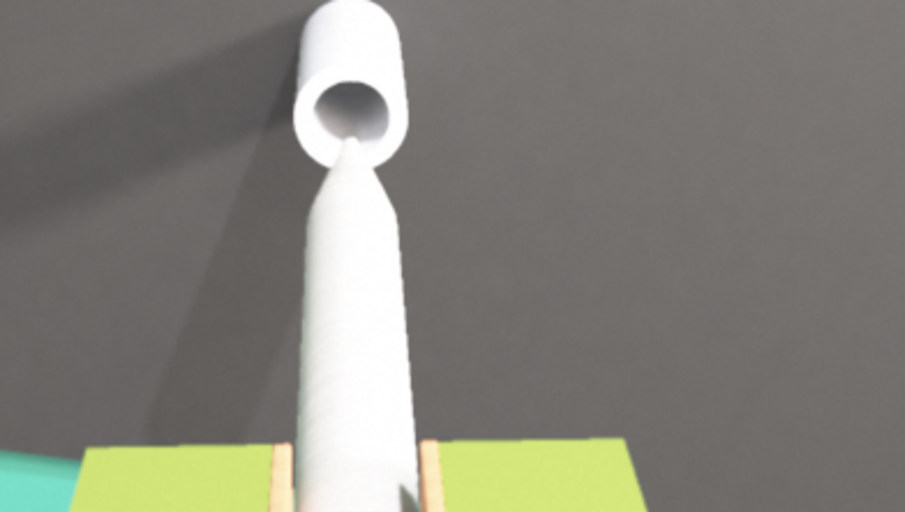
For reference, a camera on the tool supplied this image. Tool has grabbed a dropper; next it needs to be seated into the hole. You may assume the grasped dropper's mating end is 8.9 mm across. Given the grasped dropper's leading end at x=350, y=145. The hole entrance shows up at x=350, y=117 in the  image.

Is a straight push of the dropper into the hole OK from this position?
Yes. It's lined up and straight, so push it straight in.
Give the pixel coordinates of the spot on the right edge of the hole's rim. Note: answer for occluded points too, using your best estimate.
x=391, y=117
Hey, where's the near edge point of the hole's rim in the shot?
x=350, y=79
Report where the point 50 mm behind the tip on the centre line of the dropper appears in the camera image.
x=353, y=321
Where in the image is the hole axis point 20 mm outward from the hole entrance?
x=351, y=171
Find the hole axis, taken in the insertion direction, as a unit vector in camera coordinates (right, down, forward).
[0.00, -0.24, 0.97]
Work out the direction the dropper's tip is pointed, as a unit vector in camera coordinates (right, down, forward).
[0.00, -0.24, 0.97]
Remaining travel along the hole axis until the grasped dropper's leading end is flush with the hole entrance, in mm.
10.3 mm
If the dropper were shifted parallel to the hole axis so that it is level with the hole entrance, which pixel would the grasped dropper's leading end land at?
x=349, y=118
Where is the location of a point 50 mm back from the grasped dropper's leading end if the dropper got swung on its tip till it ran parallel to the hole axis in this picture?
x=353, y=321
